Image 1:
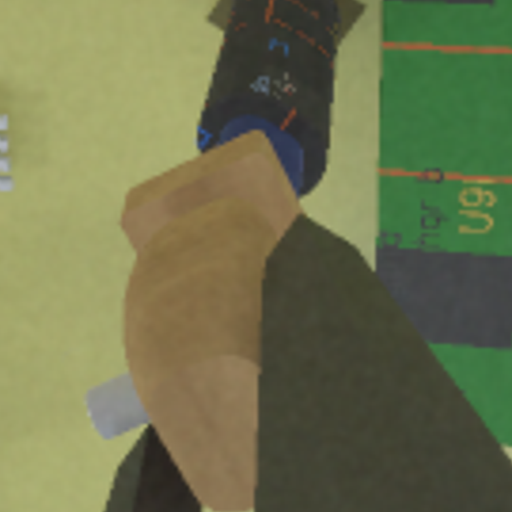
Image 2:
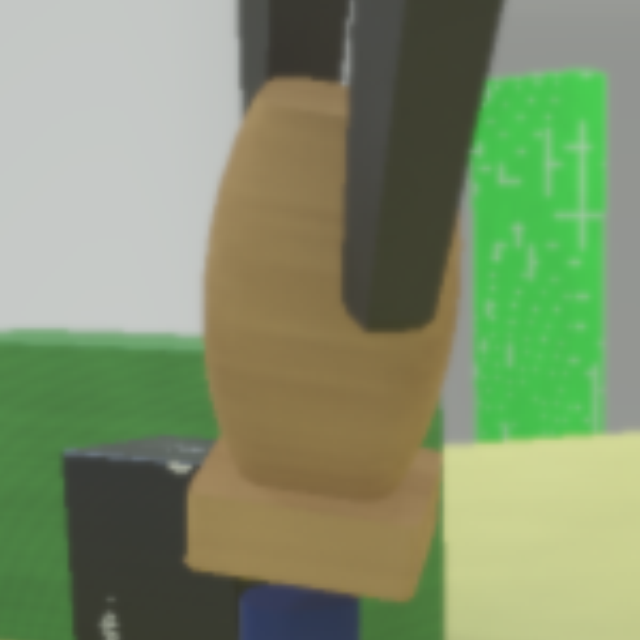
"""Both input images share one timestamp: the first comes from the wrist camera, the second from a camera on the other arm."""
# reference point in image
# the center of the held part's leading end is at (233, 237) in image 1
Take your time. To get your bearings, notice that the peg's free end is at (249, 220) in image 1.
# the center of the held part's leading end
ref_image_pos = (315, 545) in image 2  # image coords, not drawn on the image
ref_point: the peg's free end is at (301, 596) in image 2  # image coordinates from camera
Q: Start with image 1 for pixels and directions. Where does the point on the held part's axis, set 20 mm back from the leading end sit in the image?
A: (231, 303)
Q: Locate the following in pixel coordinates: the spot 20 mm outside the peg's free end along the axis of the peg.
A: (234, 299)
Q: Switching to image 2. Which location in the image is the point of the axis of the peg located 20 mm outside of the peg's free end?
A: (304, 423)
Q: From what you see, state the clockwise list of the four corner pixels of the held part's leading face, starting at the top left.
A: (227, 491), (437, 523), (411, 604), (183, 569)
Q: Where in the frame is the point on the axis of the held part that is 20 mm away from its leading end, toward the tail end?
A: (327, 379)
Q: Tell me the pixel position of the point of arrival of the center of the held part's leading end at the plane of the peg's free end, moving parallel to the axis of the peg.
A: (314, 593)
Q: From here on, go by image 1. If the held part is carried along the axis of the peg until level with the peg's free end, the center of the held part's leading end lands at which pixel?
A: (237, 216)
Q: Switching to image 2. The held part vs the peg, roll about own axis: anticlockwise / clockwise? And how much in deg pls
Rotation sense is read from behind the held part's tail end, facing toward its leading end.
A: Clockwise, 30.7°
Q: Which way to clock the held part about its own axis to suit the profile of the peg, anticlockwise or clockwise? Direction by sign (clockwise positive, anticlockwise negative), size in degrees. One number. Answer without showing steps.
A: -30.7
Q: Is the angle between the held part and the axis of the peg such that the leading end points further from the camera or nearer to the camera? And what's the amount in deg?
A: Further, 8.8°
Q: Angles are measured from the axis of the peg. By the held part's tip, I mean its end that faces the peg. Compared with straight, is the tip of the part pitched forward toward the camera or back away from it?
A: The tip is pitched back away from the camera.
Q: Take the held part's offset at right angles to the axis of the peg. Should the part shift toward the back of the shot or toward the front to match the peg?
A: Toward the front
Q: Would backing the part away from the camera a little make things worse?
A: Yes
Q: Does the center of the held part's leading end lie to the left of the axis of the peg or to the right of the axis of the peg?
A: Right
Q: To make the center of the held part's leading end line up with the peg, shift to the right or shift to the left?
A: Left
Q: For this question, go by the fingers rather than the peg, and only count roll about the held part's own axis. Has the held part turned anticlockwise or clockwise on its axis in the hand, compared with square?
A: Clockwise
